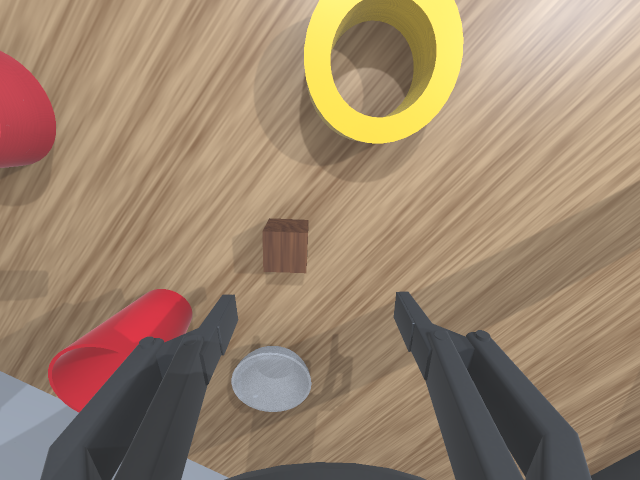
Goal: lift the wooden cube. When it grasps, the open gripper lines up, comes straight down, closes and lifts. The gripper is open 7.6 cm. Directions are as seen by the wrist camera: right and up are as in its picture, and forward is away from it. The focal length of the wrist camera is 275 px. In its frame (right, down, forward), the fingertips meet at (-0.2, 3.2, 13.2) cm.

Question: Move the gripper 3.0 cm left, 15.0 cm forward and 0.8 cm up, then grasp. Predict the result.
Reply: It's held firmly, and lifts cleanly.
